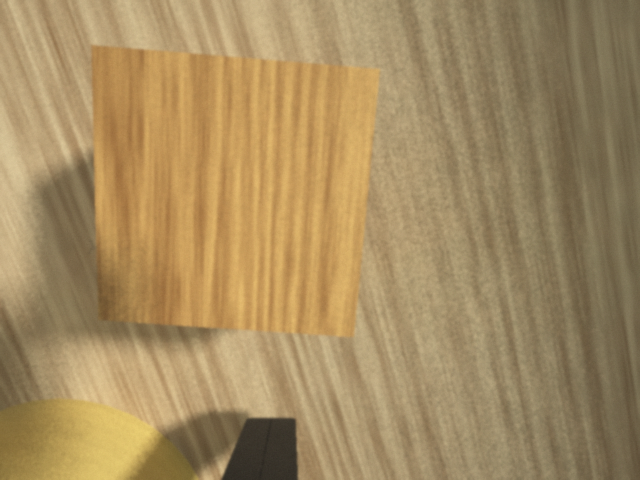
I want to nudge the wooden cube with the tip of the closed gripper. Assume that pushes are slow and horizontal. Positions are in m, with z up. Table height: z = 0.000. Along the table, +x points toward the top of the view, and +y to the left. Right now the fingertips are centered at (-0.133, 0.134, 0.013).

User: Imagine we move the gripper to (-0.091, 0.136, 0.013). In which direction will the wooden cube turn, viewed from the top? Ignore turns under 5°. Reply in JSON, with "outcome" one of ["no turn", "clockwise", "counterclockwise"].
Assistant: {"outcome": "no turn"}
